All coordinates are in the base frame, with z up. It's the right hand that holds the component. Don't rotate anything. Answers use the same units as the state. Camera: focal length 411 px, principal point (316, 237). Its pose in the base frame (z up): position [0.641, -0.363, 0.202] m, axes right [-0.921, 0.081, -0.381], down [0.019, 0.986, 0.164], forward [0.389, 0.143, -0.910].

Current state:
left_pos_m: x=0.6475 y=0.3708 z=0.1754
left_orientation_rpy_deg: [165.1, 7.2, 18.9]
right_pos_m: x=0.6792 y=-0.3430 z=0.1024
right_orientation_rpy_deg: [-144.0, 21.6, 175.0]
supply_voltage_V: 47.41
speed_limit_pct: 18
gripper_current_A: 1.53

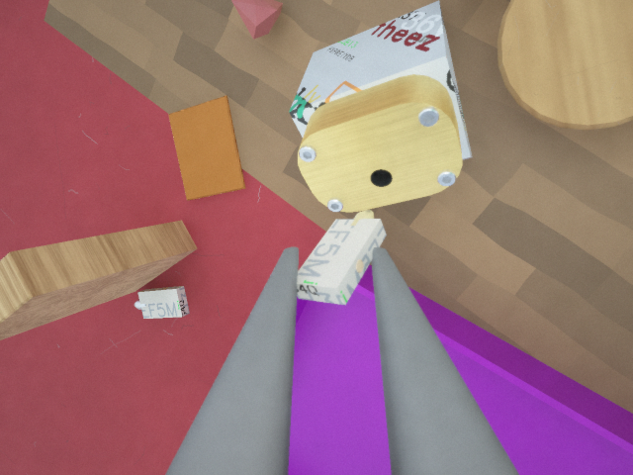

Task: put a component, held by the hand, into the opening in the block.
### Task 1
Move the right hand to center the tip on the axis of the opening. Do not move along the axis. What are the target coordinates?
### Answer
x=0.6760 y=-0.3455 z=0.1038
